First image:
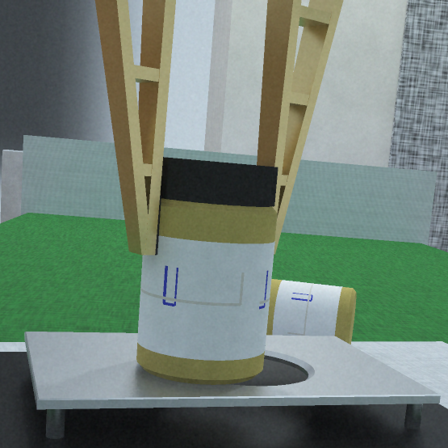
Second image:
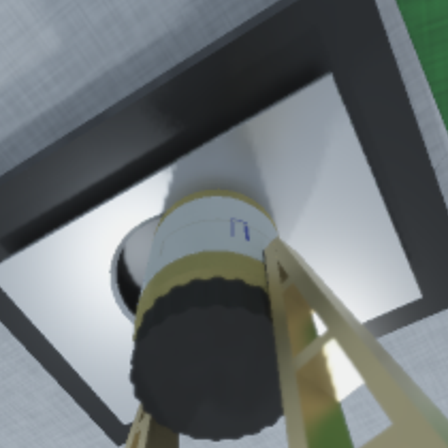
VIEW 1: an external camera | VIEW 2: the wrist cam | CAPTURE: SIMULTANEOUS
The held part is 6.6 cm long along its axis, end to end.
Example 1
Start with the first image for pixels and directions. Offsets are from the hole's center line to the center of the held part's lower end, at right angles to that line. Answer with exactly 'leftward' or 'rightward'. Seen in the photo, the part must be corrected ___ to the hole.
rightward

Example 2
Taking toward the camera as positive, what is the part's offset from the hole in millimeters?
10.4 mm

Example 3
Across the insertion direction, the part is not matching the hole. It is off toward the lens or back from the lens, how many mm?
Toward the lens, 10.4 mm.

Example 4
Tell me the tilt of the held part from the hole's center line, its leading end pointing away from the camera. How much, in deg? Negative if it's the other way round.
0
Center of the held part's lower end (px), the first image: [199, 368]
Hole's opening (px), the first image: [238, 363]
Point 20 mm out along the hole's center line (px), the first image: [243, 305]
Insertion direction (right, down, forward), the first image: [-0.09, 0.98, 0.18]
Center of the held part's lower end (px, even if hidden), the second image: [216, 248]
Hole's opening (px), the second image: [186, 282]
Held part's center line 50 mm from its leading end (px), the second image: [216, 337]
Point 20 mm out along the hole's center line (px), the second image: [183, 315]
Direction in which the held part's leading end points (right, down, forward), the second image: [0.00, -0.55, 0.83]
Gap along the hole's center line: 0.1 mm
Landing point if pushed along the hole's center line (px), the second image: [216, 248]
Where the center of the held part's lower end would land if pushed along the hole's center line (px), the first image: [199, 368]
